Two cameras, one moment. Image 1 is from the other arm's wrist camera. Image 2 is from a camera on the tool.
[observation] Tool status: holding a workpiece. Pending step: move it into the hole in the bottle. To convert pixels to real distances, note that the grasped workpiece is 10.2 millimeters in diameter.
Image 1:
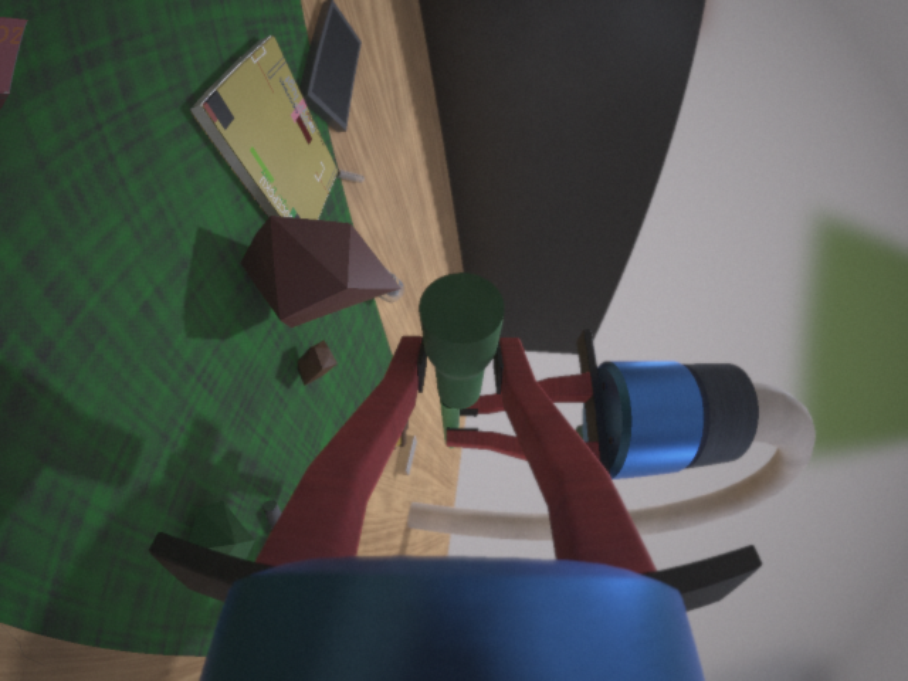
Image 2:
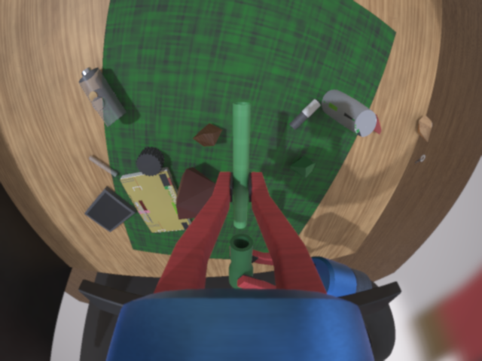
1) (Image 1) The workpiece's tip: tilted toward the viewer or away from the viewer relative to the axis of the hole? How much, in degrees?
0 degrees
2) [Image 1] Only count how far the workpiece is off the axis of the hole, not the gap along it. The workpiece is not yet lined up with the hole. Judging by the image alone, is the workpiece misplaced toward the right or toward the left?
Toward the left
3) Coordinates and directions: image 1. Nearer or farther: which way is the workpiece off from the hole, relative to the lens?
Farther
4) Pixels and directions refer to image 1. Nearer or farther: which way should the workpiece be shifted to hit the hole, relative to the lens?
Nearer
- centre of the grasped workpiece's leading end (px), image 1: [449, 398]
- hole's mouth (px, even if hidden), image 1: [459, 388]
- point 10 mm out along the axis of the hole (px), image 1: [459, 396]
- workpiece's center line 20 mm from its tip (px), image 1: [450, 411]
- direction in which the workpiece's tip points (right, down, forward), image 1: [0.00, -0.49, -0.87]
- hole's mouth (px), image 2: [241, 242]
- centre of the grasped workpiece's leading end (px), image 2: [240, 224]
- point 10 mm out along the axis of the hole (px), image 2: [241, 234]
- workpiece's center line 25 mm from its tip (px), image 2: [240, 199]
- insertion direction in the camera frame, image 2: [-0.01, 0.85, 0.53]
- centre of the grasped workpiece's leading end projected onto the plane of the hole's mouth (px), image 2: [240, 238]
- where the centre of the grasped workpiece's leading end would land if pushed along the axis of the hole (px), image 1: [449, 385]
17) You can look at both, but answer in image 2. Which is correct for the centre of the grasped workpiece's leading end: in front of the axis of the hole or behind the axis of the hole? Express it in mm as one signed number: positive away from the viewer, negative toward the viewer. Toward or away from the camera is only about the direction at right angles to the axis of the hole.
4.4
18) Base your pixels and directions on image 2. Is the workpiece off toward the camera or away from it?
away
